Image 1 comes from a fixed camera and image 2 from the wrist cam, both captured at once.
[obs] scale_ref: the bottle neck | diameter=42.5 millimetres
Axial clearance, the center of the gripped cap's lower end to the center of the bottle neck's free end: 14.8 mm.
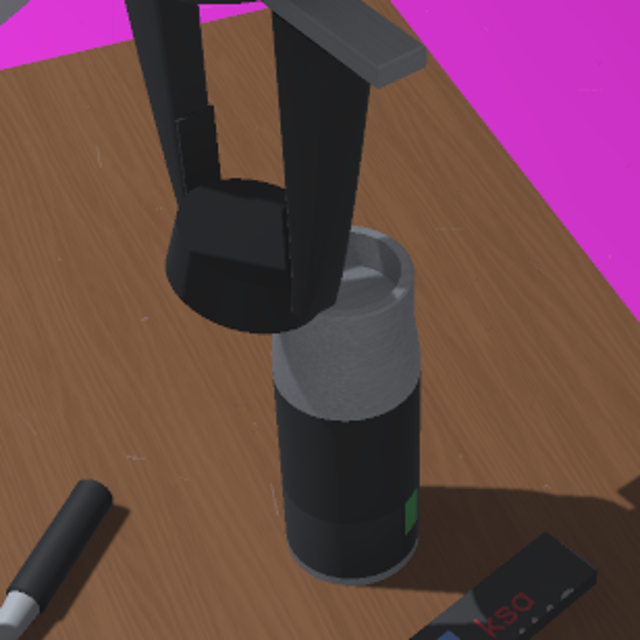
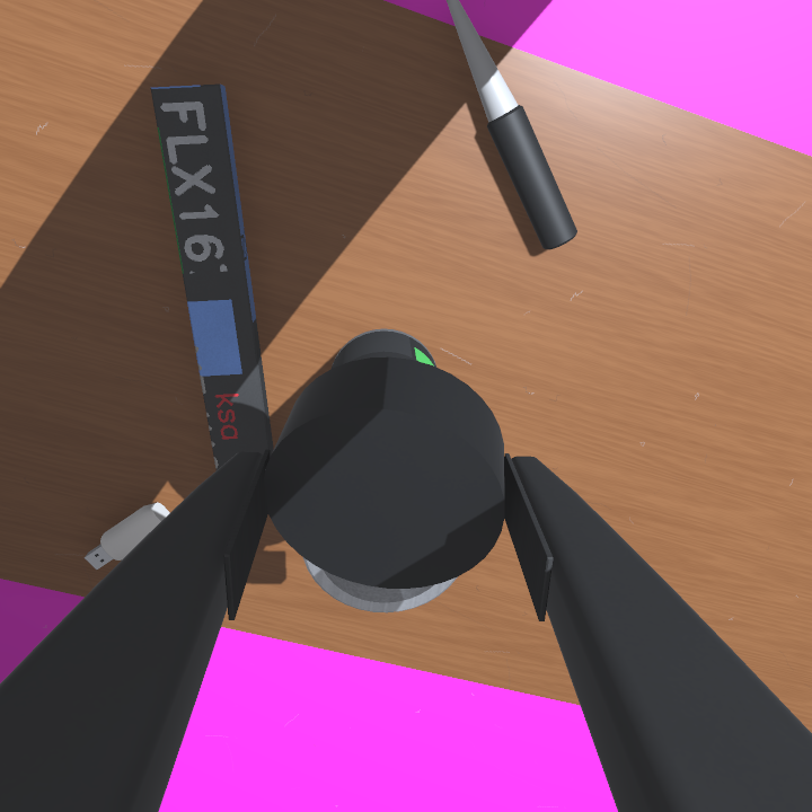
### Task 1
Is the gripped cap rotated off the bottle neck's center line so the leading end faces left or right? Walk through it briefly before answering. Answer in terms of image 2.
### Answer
Leading end at [394, 450]
10 mm back along its center line: [387, 482]
If it were straight, that would be at [395, 472]
The difference has a component of 7.7 px left
At about 5.07 px/mm, that's 7.7 / 5.07 = 1.5 mm
Its rear end leans asin(1.5 / 10) = 9° that way, so its leading end points right
Answer: right

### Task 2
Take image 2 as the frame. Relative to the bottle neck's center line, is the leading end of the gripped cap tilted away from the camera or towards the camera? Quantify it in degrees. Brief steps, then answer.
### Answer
Leading end at [394, 450]
10 mm back along its center line: [387, 482]
If it were straight, that would be at [395, 472]
The difference has a component of 10.5 px away from the camera
At about 4.53 px/mm, that's 10.5 / 4.53 = 2.3 mm
Its rear end leans asin(2.3 / 10) = 13° that way, so its leading end points towards the camera
Answer: towards, 13°

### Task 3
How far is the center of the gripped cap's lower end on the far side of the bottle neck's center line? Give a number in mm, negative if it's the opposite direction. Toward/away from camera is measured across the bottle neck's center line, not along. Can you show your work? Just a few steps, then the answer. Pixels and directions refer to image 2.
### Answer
Image 2: leading end at [394, 450], bottle neck at [385, 545]
Image 1: leading end at [246, 278], bottle neck at [343, 269]
Let g be the gap along the axis, d the offset away from image 2's camera, and s the offset to the right in image 2
s ≈ 2.4 mm
In image 2 it looks -19.5 mm out along the axis: 0.55 g + 0.83 d - 0.01 s = -19.5
In image 1 it looks -27.4 mm across the axis (right is positive): 0.78 d - 0.63 s = -27.4
Solving: g = 14.7 mm, d = -33.2 mm
Answer: -33.2
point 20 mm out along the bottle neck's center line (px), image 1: [341, 218]
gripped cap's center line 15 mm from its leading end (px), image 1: [257, 238]
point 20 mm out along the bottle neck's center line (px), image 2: [386, 596]
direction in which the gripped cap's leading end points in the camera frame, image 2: [0.12, -0.56, 0.82]
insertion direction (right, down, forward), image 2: [-0.04, -0.36, 0.93]
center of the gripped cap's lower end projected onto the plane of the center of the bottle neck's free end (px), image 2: [393, 423]
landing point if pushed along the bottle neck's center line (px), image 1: [249, 316]
